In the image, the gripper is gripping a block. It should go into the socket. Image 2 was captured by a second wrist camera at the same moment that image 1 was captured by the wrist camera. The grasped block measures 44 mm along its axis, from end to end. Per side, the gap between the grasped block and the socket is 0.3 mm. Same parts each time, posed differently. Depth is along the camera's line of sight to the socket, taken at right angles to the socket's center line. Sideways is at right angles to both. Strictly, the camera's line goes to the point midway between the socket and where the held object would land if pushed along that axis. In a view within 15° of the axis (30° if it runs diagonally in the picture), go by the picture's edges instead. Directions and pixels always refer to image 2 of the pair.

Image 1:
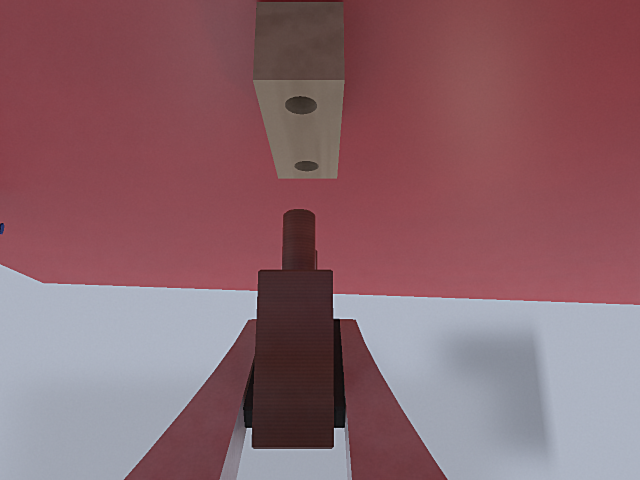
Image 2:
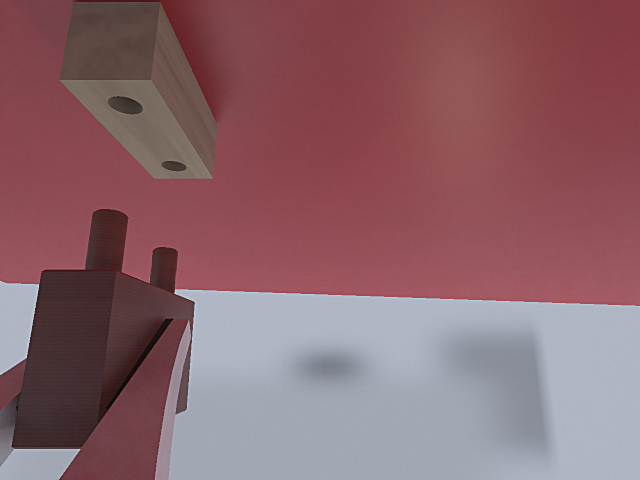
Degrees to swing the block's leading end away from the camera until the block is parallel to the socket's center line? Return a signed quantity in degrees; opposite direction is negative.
0

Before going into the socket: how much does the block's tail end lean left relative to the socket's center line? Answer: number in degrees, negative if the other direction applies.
0

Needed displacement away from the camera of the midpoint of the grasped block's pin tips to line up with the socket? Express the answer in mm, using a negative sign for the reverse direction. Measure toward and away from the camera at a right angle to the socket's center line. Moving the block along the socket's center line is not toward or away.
0.0

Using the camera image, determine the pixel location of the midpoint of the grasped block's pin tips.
(142, 234)

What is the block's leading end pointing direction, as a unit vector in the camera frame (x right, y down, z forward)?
[0.00, -0.97, 0.26]

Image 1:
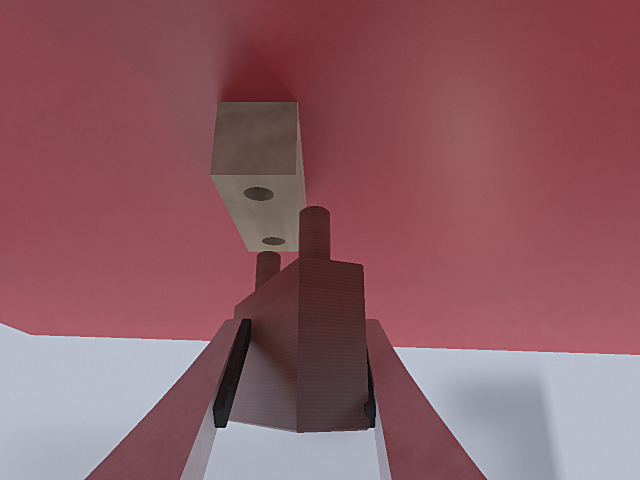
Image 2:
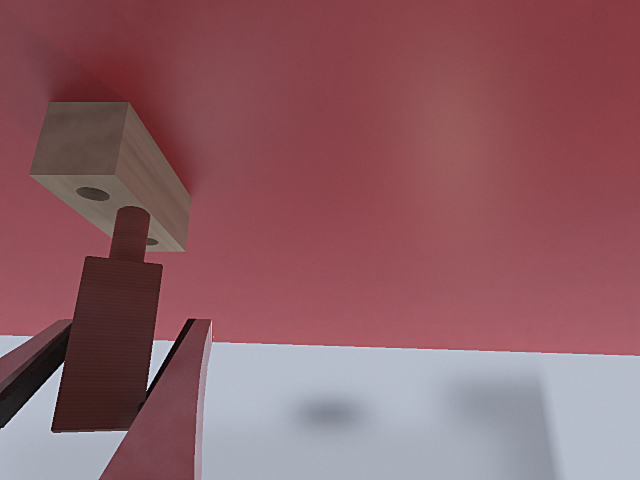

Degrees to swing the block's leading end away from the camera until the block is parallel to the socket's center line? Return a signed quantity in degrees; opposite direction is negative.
0

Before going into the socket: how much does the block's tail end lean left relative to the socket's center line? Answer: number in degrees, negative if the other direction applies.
0

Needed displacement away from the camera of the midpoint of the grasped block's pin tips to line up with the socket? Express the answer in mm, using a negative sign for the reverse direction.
9.9

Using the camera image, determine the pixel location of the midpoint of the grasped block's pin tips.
(131, 235)

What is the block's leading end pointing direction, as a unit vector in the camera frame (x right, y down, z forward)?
[0.00, -0.94, 0.35]

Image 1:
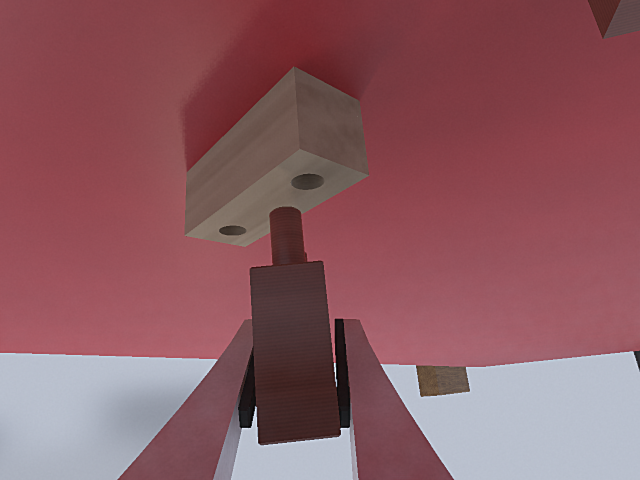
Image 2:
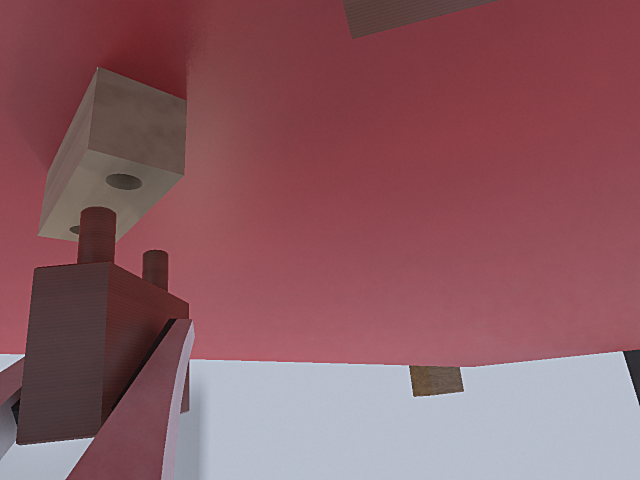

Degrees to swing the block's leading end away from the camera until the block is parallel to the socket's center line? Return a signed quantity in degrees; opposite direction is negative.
2

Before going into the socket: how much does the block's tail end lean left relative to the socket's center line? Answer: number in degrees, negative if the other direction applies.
-2

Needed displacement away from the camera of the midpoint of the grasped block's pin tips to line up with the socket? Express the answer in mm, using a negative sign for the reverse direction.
-2.2

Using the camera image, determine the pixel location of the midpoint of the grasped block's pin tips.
(131, 234)

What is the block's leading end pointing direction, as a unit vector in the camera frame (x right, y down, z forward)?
[-0.10, -0.95, 0.30]

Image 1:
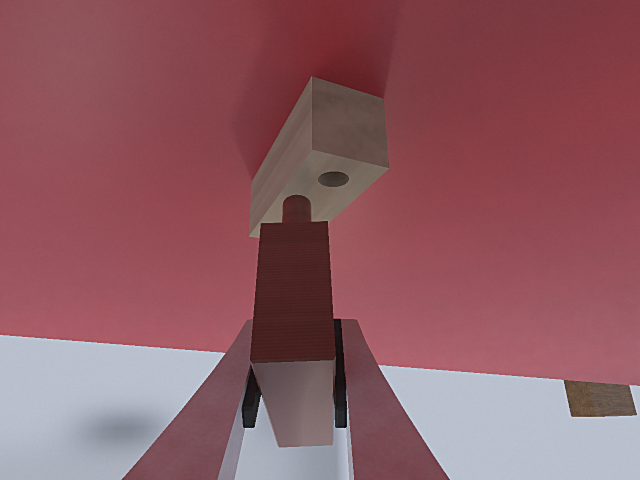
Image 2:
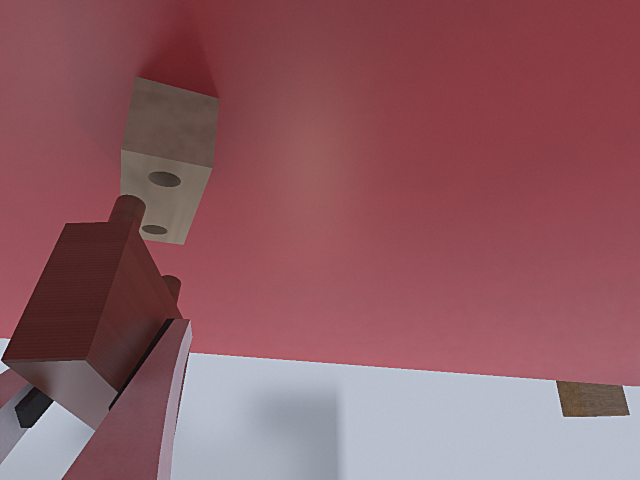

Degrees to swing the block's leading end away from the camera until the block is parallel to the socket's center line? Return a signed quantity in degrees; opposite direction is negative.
-17

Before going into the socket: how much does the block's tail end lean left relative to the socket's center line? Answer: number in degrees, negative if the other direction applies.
6

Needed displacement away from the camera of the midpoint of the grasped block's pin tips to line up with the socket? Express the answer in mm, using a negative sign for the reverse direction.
-5.2

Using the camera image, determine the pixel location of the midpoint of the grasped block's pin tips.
(152, 246)

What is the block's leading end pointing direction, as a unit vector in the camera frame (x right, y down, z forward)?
[-0.04, -0.76, 0.65]
